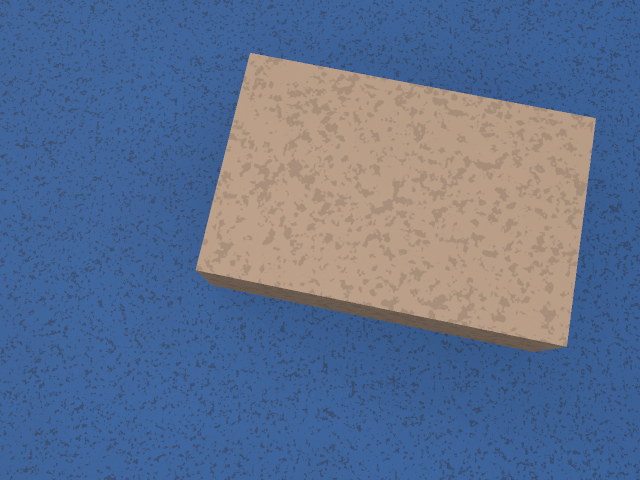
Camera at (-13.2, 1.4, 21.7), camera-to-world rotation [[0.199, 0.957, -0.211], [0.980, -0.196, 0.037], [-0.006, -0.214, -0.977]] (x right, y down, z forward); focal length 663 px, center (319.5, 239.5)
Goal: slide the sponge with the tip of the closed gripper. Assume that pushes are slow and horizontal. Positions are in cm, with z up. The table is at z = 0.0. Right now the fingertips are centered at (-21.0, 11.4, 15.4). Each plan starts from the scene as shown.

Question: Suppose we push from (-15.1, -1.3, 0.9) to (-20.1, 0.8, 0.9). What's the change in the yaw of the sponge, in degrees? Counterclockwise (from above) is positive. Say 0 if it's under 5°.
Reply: -28

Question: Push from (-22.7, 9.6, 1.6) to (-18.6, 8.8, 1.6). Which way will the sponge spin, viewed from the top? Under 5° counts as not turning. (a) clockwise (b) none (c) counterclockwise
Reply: a

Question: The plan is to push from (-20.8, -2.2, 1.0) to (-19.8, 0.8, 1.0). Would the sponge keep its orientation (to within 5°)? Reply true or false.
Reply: true

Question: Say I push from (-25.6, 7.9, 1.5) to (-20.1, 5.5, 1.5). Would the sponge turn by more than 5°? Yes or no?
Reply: No

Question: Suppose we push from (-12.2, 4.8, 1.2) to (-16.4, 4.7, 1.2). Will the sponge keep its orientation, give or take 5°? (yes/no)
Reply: yes

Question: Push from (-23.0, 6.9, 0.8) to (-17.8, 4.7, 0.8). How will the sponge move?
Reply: It slides along with almost no turn.

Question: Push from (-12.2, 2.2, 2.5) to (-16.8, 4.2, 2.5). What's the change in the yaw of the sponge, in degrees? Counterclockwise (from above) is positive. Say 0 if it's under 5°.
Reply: 0

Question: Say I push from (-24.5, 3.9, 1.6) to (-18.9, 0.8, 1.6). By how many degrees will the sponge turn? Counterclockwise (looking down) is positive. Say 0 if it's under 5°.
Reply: 34
